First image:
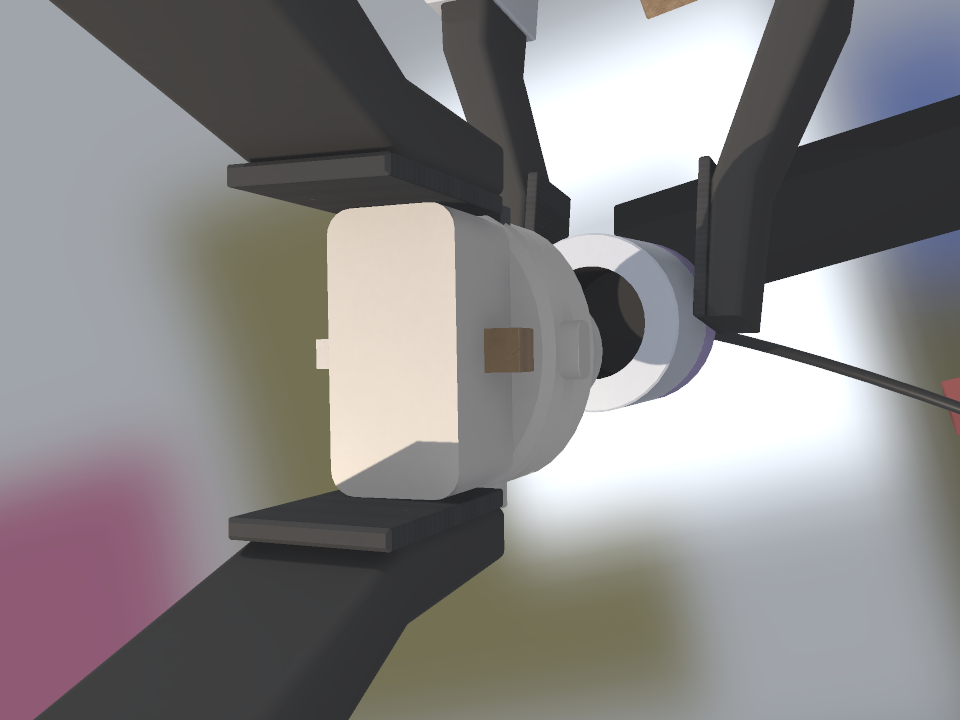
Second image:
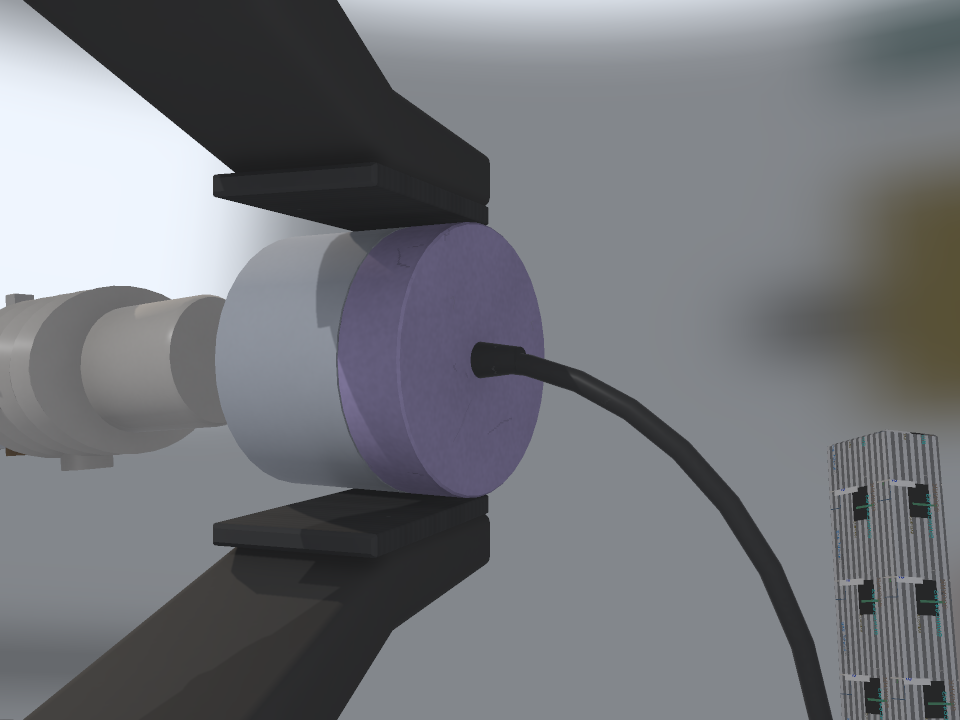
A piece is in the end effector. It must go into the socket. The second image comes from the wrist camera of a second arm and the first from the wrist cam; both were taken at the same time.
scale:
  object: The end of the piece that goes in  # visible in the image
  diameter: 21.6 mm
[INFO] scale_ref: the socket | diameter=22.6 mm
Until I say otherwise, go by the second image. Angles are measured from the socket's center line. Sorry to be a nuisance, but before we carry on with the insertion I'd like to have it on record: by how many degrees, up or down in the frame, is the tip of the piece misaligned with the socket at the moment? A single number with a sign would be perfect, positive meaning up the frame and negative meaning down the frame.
+5°
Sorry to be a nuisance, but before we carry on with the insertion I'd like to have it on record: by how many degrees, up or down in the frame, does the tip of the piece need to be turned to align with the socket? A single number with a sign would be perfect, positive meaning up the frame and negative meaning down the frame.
-5°
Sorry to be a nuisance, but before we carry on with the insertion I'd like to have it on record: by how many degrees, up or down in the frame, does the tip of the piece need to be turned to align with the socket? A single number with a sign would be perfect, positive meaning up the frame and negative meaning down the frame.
-5°
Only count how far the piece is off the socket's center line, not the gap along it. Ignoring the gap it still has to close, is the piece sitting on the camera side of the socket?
No
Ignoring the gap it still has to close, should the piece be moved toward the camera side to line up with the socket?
Yes
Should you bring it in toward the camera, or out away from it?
In toward the camera
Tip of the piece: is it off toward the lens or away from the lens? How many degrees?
Away from the lens, 2°
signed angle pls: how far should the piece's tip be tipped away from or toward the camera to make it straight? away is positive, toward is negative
-2°
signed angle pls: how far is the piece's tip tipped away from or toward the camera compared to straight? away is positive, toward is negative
+2°
